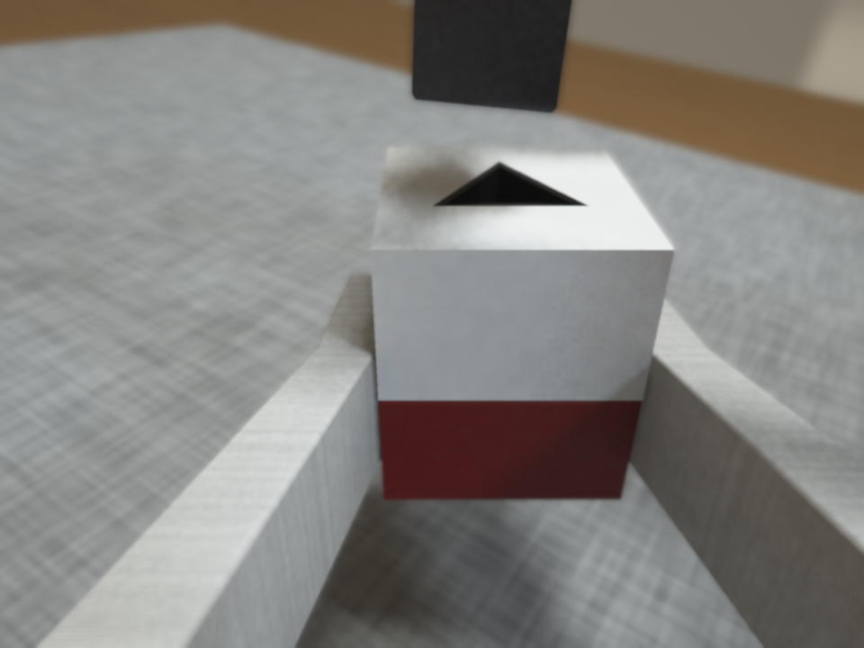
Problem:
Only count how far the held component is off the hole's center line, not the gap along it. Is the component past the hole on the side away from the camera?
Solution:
No
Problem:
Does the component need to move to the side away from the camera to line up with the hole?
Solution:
Yes
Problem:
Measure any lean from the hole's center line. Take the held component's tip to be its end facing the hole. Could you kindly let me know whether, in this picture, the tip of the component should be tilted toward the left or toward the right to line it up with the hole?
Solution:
The tip should be tilted toward the right.
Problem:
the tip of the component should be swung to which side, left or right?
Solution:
right
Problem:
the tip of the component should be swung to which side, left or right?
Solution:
right
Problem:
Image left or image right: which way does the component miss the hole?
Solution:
Image left
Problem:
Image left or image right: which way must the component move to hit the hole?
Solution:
Image right
